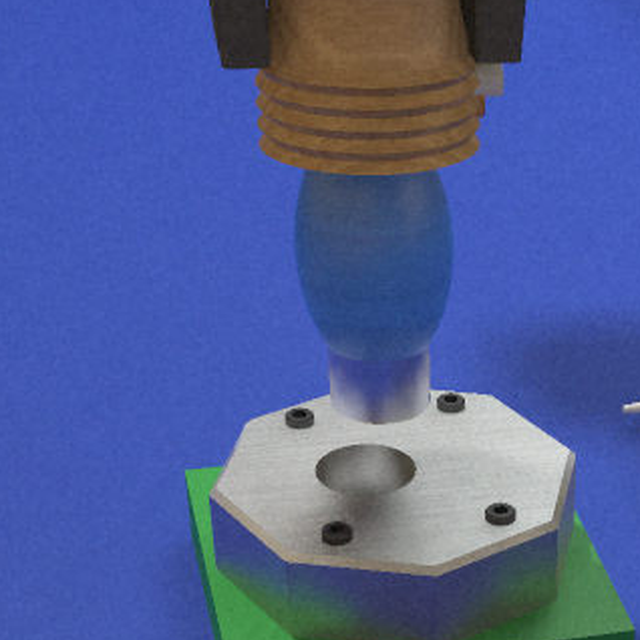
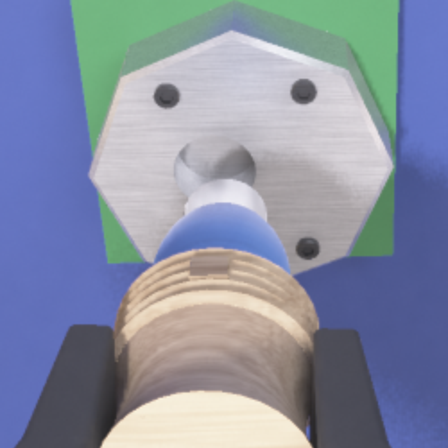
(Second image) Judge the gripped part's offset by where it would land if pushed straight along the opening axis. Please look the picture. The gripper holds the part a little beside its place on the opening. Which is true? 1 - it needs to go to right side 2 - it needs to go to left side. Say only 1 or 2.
2
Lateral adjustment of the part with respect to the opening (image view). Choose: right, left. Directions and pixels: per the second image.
Left
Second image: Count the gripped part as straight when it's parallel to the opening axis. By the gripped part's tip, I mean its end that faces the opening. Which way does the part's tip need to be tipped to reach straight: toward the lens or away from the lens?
Toward the lens, by 6.0°.
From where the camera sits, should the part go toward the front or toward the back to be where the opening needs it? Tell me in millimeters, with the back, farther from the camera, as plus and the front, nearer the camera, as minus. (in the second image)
-1.4 mm
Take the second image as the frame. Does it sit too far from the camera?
Yes.
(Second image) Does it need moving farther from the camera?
No.
